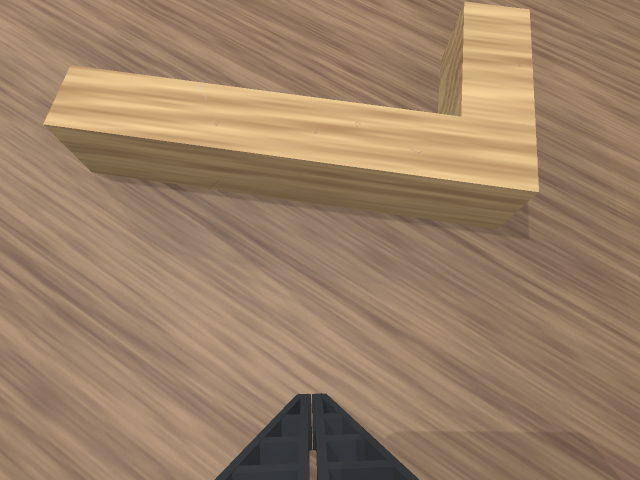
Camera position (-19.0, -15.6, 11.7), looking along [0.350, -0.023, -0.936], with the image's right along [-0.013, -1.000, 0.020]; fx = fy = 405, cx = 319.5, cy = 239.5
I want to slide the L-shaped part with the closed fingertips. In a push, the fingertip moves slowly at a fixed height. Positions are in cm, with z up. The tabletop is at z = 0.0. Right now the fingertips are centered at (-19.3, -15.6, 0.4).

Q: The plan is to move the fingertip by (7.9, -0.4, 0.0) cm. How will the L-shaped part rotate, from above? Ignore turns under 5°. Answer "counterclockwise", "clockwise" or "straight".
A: clockwise

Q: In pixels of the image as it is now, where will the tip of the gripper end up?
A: (321, 141)

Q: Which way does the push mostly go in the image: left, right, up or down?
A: up

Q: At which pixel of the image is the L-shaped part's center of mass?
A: (344, 134)
